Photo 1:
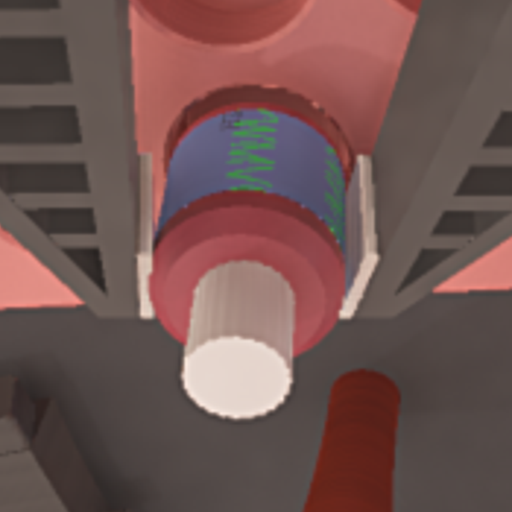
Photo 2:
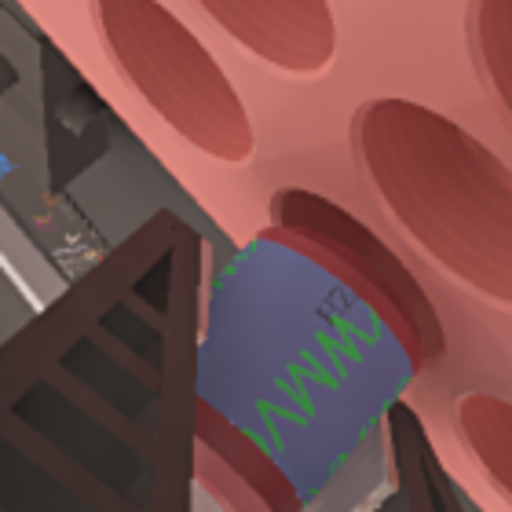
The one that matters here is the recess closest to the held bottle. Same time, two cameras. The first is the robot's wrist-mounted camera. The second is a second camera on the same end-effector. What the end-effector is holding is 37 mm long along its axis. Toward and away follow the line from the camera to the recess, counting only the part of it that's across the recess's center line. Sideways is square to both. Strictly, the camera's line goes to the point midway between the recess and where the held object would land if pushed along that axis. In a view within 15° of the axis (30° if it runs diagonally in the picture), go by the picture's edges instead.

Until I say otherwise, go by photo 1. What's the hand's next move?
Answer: Swing the held bottle's tail end 6° left, pivoting on its leading end. Shift the held bottle 0.1 cm to the far side. Then slide it straight in.
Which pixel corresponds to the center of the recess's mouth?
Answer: (258, 169)
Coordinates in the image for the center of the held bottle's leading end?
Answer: (257, 169)
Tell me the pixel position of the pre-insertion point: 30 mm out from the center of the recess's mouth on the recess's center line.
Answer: (213, 323)
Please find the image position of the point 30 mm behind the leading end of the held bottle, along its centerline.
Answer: (241, 330)
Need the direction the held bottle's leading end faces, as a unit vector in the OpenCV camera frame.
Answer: [0.11, -0.64, 0.76]
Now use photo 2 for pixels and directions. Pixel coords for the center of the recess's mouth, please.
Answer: (355, 280)
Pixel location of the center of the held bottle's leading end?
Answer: (350, 287)
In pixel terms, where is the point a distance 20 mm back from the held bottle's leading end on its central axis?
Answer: (218, 438)
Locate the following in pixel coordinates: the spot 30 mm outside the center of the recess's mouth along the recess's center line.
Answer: (133, 487)
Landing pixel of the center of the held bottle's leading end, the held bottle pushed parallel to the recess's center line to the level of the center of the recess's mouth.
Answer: (357, 280)
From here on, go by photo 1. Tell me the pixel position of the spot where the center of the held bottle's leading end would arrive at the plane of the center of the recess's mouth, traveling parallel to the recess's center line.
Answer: (258, 165)
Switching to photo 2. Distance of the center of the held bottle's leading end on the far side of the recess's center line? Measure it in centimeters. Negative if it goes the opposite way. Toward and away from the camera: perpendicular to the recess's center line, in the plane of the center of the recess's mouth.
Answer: -0.1
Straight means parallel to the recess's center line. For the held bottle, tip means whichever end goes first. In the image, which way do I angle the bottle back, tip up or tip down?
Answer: Tip down
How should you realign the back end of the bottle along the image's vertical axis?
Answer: Tilt it up
